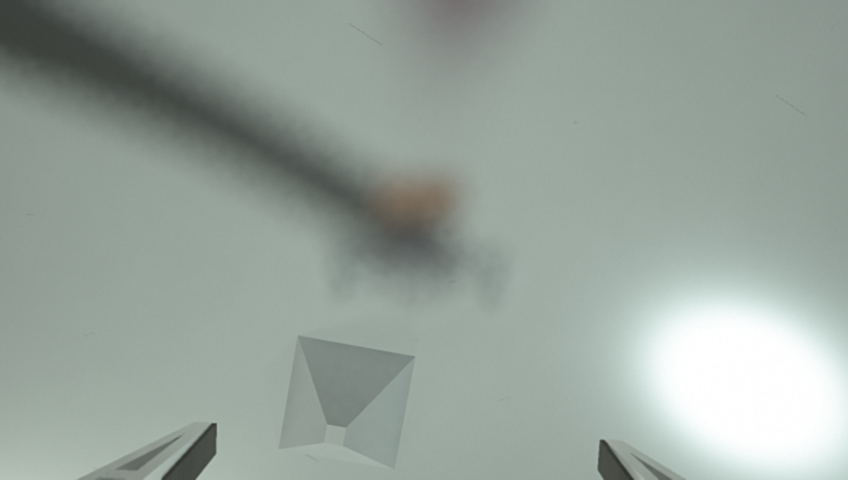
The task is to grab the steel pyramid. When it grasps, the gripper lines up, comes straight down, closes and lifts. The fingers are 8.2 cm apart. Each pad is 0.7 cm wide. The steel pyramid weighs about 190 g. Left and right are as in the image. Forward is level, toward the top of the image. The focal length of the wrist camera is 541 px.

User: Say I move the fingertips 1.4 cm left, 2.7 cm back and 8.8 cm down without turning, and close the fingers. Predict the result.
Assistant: It slips out of the fingers as they lift.

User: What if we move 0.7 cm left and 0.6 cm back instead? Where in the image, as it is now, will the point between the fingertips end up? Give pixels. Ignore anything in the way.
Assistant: (377, 474)

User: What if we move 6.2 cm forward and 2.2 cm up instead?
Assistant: (404, 145)

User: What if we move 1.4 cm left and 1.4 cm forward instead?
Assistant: (343, 384)

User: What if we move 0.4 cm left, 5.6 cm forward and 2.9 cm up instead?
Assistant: (378, 182)
